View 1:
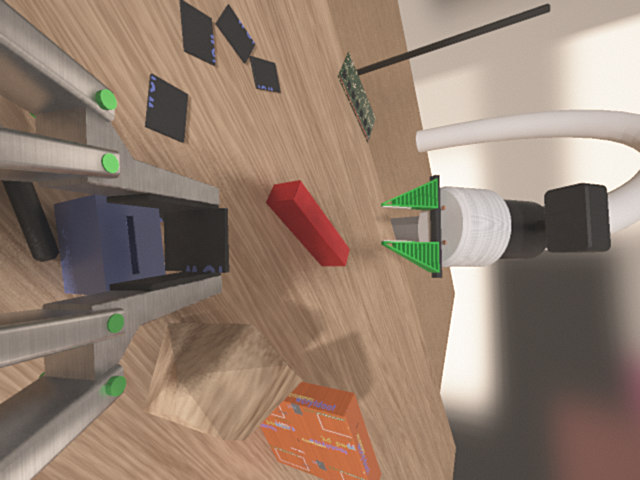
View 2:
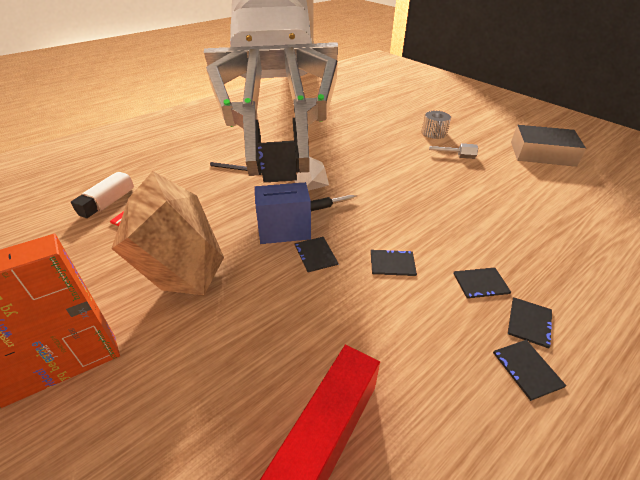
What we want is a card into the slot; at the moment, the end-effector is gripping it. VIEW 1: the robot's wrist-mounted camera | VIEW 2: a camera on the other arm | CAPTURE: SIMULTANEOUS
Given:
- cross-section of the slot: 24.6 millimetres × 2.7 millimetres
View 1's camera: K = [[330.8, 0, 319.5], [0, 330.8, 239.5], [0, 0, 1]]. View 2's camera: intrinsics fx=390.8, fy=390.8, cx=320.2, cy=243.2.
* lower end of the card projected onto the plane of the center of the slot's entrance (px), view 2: x=281, y=197
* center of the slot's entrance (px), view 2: x=280, y=193
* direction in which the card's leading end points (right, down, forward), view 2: [0.01, 0.67, 0.75]
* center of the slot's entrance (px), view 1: x=133, y=244
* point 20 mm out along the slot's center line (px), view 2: x=278, y=170
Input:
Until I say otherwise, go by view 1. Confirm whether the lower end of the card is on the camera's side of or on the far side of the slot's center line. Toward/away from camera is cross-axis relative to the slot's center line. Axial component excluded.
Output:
far side
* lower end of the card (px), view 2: x=280, y=180
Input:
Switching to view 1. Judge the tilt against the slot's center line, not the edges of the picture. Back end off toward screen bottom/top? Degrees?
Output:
Toward screen bottom, 2.1°
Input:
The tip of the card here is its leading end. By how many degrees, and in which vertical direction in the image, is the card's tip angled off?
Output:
2.1° up
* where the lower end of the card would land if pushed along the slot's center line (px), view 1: x=145, y=243
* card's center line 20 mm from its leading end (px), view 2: x=277, y=157
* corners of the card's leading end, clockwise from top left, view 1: x=163, y=212, x=167, y=212, x=168, y=270, x=164, y=270
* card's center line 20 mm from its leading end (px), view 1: x=202, y=240
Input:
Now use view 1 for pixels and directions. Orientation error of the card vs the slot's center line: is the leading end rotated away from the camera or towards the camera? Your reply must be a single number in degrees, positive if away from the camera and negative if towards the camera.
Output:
-6.3
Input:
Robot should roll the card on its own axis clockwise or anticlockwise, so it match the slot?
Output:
anticlockwise
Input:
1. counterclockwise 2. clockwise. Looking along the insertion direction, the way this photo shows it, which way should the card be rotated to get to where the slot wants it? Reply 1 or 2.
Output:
1
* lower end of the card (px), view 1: x=166, y=241
